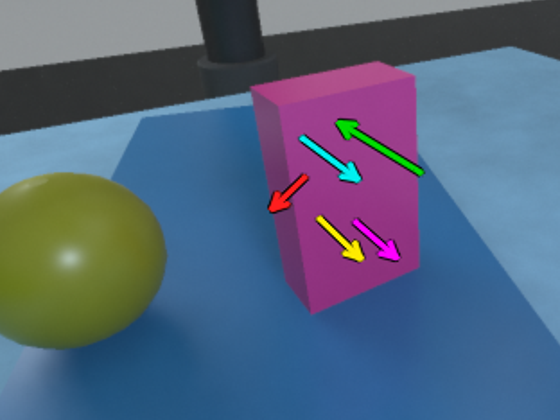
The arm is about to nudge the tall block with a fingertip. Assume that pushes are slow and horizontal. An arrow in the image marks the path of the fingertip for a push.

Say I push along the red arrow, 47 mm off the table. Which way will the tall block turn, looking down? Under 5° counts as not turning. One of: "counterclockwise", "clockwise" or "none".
counterclockwise
